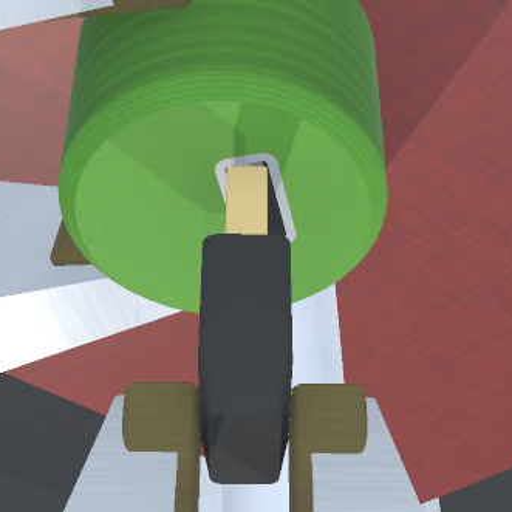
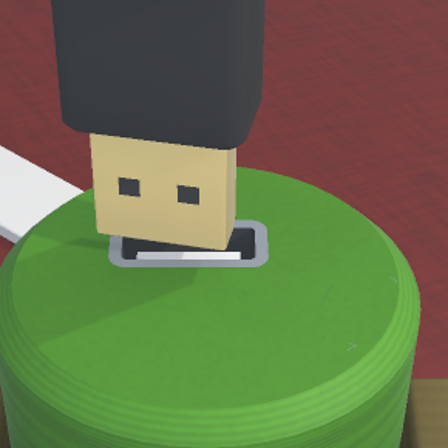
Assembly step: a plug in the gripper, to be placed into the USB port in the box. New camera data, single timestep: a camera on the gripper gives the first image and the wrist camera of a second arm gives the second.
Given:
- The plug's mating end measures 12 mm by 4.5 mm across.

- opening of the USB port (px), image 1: [256, 202]
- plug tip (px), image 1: [246, 204]
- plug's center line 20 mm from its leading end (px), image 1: [245, 338]
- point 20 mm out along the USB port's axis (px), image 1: [256, 333]
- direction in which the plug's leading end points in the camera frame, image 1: [0.01, -0.80, 0.61]
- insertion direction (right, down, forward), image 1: [0.01, -0.80, 0.61]
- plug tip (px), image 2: [166, 229]
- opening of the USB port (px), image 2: [188, 243]
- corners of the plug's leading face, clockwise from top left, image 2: [109, 206], [235, 223], [225, 252], [96, 234]
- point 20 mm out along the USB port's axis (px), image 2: [186, 46]
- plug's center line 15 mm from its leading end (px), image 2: [162, 82]
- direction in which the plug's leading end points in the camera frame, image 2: [0.00, 0.71, 0.70]
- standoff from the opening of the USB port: 2.2 mm
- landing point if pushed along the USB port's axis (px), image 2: [166, 248]
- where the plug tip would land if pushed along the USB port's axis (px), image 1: [246, 191]

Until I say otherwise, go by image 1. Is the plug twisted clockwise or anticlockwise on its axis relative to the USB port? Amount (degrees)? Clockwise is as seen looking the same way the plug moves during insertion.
12.8° clockwise

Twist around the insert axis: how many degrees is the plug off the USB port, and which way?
12.8°, clockwise

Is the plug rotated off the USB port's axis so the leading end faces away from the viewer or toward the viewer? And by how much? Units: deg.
0.0°

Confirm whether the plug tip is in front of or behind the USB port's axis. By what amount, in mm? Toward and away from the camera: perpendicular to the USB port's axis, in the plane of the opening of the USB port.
1.8 mm in front

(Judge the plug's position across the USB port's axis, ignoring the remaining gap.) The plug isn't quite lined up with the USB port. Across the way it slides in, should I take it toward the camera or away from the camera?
away

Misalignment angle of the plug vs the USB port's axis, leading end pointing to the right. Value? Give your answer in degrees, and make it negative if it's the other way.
0.0

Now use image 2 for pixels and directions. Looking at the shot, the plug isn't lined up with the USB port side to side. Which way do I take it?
Right

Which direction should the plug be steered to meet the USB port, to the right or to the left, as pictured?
It should be steered to the right.
